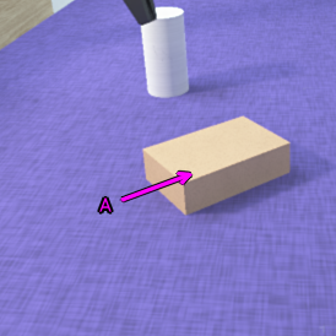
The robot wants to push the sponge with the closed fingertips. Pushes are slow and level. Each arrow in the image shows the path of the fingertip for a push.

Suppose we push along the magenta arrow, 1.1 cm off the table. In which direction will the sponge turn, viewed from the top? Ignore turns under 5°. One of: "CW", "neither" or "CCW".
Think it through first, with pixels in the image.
The push goes from (122, 199) to (189, 174).
In the image, it goes mostly right.
The center of mass is at (217, 160).
The push's line passes through the center of mass.
Pushing right, through the center of mass, slides it with almost no turn.
Answer: neither
